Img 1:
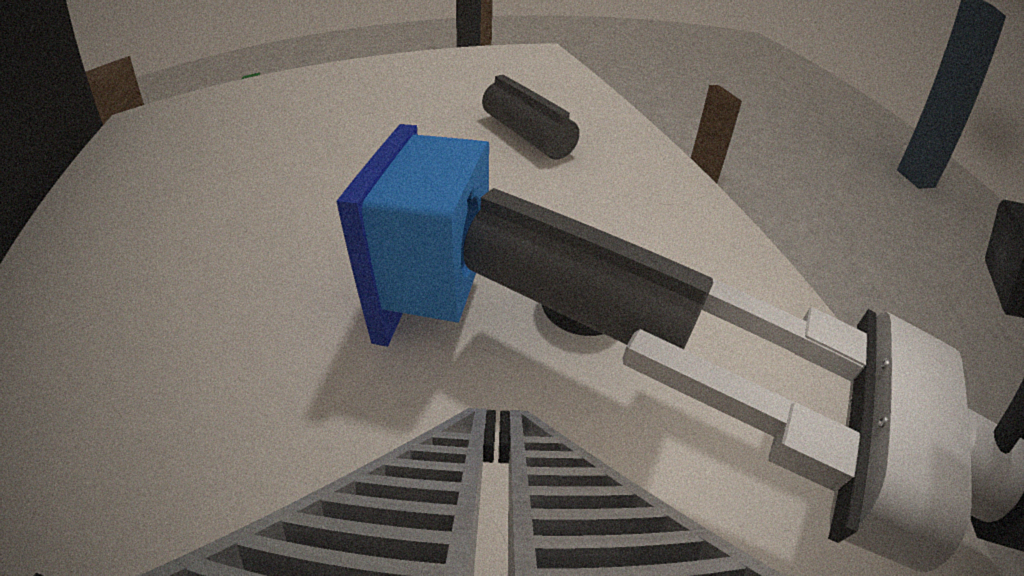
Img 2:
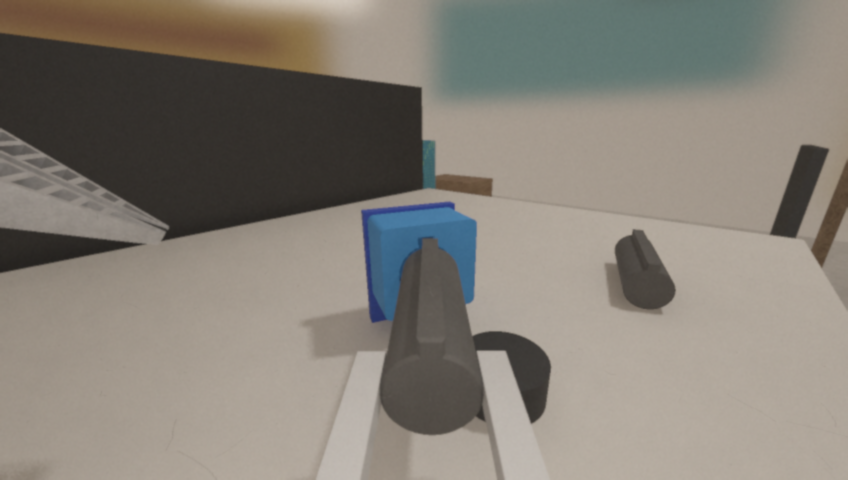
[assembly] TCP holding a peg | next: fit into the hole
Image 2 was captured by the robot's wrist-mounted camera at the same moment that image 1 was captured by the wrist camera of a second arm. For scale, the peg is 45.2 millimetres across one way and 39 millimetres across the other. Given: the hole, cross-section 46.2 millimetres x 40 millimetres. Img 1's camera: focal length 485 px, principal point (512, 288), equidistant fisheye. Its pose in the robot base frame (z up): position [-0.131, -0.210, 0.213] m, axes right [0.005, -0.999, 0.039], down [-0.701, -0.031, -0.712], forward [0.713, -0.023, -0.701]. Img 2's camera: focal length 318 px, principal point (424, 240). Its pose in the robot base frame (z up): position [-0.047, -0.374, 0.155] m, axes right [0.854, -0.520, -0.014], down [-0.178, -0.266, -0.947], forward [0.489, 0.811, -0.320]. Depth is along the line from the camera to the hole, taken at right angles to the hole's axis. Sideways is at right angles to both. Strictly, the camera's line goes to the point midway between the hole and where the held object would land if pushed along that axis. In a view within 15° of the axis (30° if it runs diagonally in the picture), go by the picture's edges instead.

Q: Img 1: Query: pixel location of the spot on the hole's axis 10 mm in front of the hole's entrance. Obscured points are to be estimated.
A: (490, 239)
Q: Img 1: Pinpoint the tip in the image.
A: (485, 234)
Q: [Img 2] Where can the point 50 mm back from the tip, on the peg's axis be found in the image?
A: (430, 310)
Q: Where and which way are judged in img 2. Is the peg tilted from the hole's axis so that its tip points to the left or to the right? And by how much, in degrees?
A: Right, 17°
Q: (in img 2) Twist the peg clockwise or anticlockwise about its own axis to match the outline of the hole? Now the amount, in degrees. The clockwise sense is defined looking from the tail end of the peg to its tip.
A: 0°
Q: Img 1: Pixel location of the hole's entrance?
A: (471, 236)
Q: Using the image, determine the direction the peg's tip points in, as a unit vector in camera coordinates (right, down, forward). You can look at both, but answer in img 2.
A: [0.02, -0.32, 0.95]
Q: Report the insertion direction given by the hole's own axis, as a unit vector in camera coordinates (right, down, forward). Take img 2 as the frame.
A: [-0.36, -0.29, 0.88]
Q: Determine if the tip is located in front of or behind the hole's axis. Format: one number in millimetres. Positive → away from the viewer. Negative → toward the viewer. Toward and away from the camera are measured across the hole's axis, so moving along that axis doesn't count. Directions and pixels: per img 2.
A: -1.9
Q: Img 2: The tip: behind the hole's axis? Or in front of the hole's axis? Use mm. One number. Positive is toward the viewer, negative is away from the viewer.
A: 1.9
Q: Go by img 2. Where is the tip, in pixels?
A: (430, 272)
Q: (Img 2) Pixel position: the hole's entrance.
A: (426, 272)
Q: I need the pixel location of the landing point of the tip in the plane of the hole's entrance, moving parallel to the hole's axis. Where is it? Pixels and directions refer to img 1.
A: (471, 232)
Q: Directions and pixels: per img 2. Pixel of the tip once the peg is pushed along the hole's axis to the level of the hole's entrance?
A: (426, 269)
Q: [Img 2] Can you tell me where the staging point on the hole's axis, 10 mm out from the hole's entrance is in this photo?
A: (431, 277)
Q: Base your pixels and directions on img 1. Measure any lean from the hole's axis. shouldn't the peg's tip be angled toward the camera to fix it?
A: yes
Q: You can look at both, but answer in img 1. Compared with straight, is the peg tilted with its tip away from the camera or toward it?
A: It's tilted with its tip away from the camera.
